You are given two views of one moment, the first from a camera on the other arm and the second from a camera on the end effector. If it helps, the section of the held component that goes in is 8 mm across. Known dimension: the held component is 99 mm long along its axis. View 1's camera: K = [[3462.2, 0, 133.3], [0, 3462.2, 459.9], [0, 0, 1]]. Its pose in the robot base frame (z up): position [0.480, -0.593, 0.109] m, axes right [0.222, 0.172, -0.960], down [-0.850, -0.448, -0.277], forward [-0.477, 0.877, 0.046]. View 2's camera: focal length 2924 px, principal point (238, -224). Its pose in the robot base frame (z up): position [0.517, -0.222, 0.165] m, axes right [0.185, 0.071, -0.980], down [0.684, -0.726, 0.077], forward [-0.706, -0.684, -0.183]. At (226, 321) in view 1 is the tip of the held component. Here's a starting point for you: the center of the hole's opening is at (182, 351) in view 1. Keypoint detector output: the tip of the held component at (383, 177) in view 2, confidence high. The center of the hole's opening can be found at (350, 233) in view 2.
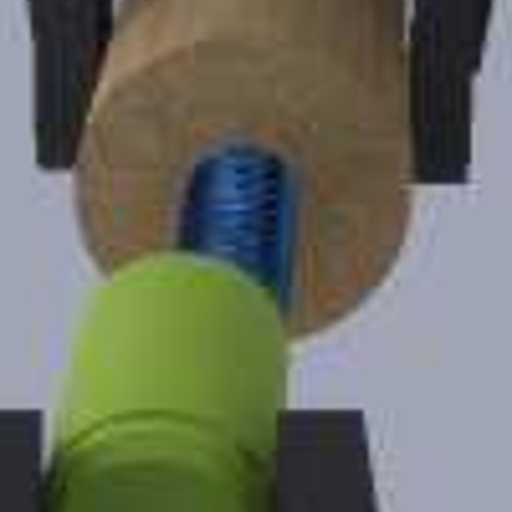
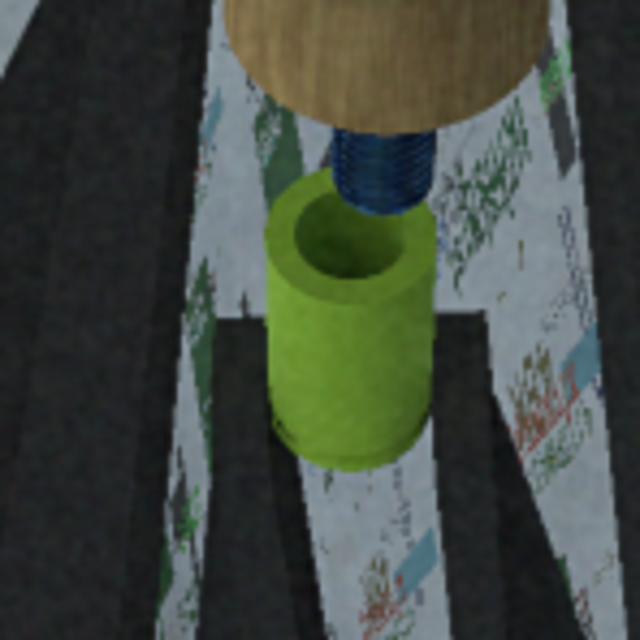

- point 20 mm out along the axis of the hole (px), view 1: (201, 218)
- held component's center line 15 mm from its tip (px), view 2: (385, 49)
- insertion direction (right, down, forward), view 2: [0.02, 0.71, 0.70]
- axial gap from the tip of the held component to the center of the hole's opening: 0.61 cm
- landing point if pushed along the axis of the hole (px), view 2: (382, 225)
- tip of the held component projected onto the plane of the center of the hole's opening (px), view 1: (221, 364)
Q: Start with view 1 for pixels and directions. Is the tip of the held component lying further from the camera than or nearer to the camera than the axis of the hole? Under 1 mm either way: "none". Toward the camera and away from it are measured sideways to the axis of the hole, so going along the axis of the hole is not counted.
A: none
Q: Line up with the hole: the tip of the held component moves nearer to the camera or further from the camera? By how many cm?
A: nearer, 0.06 cm
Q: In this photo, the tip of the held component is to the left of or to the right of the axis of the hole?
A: right
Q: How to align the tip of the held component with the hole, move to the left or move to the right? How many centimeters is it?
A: left, 0.25 cm
